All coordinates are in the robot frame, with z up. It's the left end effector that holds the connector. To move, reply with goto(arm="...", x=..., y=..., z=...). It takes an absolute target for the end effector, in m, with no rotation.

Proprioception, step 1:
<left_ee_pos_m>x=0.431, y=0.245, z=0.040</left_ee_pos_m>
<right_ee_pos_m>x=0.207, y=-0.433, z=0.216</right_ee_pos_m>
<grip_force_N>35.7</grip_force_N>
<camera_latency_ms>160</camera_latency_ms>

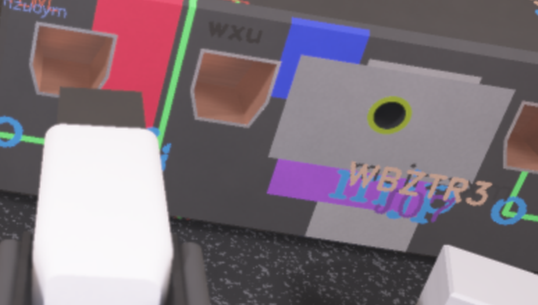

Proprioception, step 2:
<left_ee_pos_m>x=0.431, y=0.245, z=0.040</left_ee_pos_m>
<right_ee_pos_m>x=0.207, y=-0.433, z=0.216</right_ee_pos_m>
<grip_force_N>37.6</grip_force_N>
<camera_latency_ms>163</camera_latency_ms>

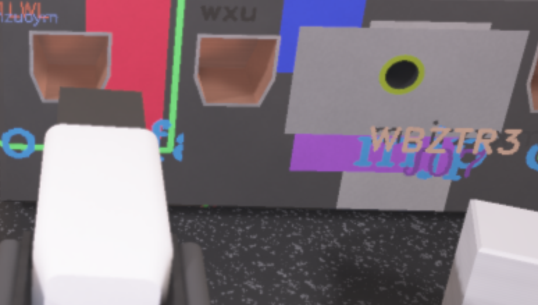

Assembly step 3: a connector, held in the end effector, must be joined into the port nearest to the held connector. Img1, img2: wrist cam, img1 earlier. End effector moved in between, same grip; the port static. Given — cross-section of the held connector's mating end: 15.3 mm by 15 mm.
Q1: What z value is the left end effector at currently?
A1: 0.040 m
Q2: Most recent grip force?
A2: 37.6 N
